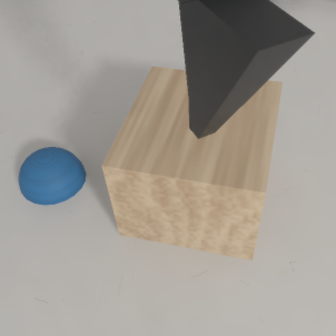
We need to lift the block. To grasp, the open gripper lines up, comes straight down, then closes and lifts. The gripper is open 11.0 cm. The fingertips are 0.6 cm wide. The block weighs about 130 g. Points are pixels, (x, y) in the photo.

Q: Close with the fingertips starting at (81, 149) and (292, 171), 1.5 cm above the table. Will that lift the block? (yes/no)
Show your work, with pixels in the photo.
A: Way in: clear.
The fingers overlap it by 3.4 cm from their tips.
Width at the pads: 6.4 cm
Once gripped, the pads press on it head-on.
Weight: about 130 g
Center of mass: (200, 159), 0.8 cm horizontally from the middle of where it's gripped
The pads can hold that.
Answer: yes
